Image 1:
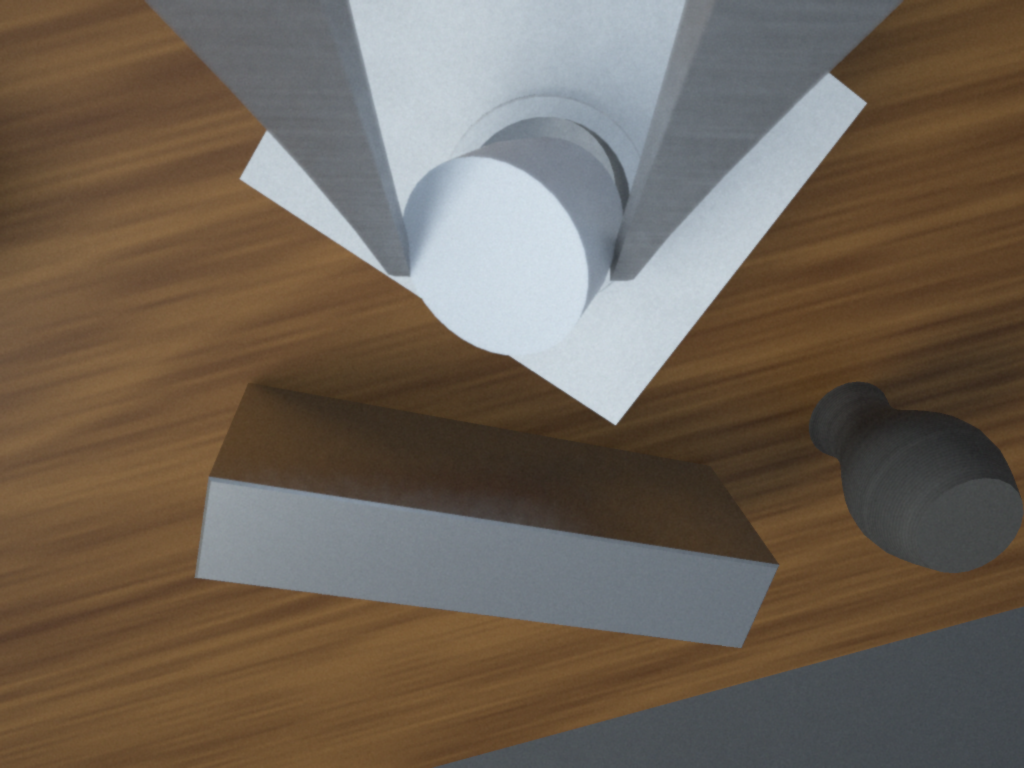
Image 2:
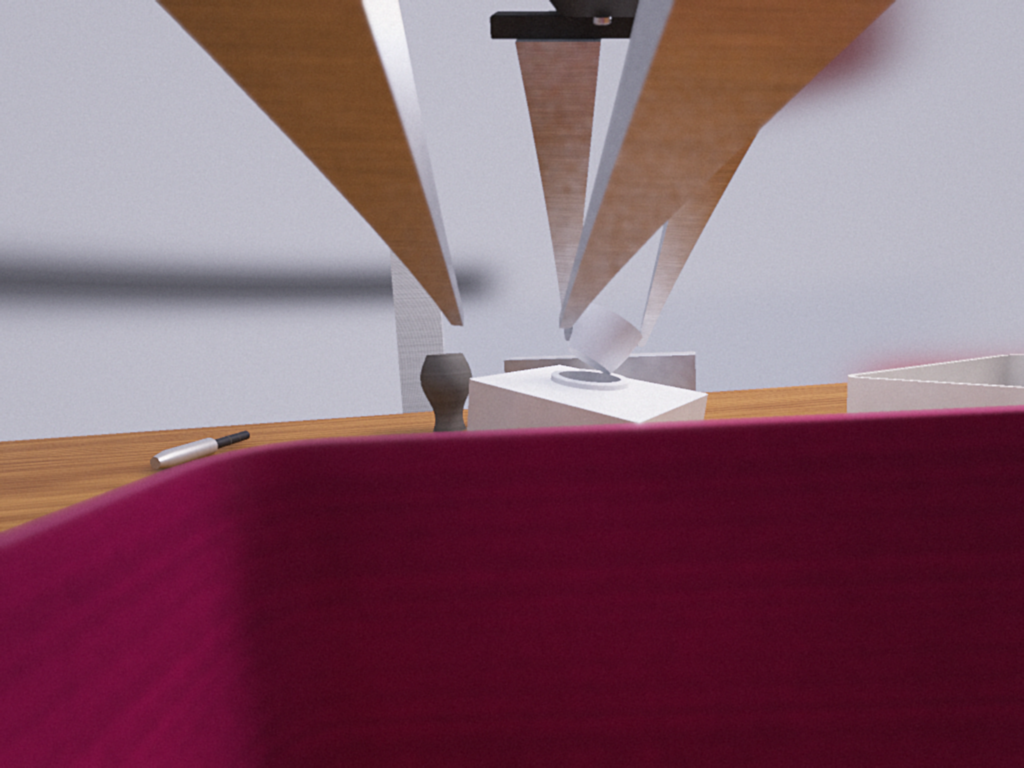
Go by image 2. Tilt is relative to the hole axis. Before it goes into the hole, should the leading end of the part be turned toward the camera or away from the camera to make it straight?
away
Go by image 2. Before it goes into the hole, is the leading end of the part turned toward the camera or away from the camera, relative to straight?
toward
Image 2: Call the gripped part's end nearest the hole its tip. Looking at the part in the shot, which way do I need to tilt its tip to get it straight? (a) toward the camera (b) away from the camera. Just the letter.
b
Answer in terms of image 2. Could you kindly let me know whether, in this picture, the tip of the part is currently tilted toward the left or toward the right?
The tip is tilted toward the left.
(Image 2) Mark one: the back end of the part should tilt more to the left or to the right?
left
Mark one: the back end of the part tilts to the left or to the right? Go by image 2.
right
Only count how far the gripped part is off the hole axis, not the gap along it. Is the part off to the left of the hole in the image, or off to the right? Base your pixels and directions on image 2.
It's off to the left.
